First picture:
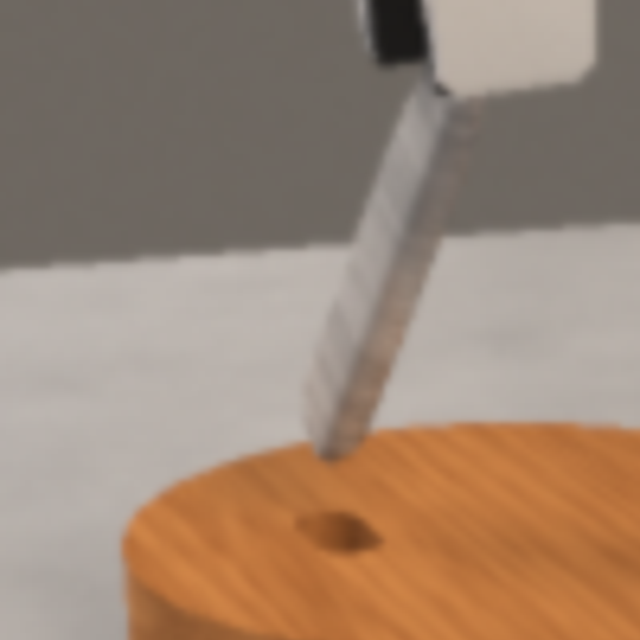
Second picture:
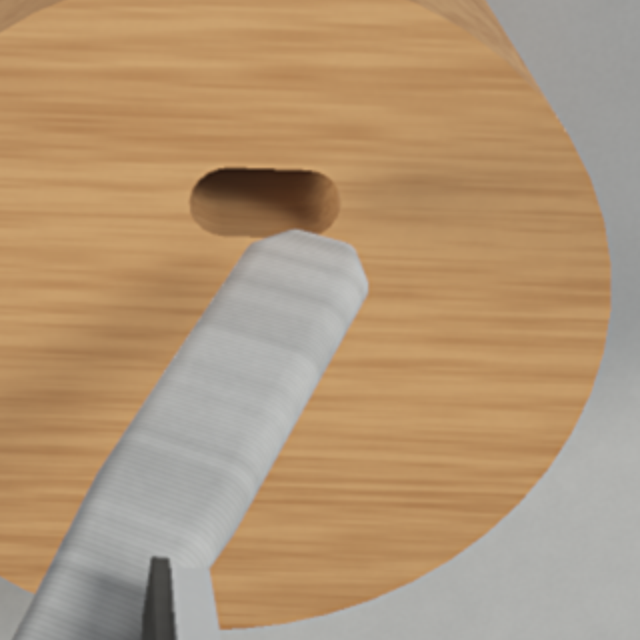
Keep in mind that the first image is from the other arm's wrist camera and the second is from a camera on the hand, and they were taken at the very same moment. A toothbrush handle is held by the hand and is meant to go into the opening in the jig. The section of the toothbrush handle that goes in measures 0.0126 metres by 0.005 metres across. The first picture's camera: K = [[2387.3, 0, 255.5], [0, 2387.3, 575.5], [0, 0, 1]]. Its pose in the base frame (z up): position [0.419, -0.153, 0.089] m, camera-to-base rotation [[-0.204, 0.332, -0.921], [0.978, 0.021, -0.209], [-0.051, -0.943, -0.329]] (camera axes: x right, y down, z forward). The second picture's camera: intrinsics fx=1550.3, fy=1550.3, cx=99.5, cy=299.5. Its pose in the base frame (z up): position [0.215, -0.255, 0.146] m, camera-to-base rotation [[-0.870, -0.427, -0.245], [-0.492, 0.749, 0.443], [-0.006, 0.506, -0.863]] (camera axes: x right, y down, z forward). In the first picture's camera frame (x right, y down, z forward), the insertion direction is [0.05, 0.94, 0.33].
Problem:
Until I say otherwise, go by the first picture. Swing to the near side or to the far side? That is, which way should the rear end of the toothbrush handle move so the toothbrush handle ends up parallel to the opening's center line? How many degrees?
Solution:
Far side, 22 deg

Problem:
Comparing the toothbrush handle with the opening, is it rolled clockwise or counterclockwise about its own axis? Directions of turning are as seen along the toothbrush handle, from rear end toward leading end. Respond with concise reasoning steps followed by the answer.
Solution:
Across its leading end, its midline runs from (309, 441) to (334, 442)
Matched to the opening, that would run from (309, 440) to (334, 442)
So it's rolled about 2° counterclockwise
=> Counterclockwise

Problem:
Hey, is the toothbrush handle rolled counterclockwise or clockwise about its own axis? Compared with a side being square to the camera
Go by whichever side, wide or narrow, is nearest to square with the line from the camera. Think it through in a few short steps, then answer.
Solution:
Across its leading end, its midline runs from (309, 441) to (334, 442)
Square to the camera, that would run from (309, 437) to (334, 446)
So it's rolled about 29° counterclockwise
=> Counterclockwise

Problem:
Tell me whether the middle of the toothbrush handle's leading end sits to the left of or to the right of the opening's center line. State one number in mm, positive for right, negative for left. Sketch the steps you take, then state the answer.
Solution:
Leading end at (322, 441), opening at (338, 532)
Gap along the axis ≈ 9.5 mm
Pushed straight in, it lands at (325, 521)
Its miss has a component of 12.7 px left
Scale that way ≈ 8.76 px/mm
Offset = 12.7 / 8.76 = 1.4 mm
=> -1.4

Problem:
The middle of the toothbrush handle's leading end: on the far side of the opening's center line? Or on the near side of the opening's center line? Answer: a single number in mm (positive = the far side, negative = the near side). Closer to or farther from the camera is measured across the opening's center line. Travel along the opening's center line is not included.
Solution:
4.3

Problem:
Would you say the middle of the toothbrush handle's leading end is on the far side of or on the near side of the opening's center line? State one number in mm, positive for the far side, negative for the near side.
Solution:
4.3

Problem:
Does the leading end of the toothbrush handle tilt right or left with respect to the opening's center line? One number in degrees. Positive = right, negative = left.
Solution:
-18
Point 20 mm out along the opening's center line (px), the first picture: (331, 360)
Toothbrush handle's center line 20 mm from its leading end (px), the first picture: (374, 301)
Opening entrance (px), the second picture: (265, 203)
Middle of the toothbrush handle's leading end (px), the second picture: (320, 248)
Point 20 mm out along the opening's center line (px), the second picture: (283, 302)
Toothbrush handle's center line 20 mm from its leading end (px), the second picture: (240, 379)
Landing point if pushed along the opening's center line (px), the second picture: (309, 203)
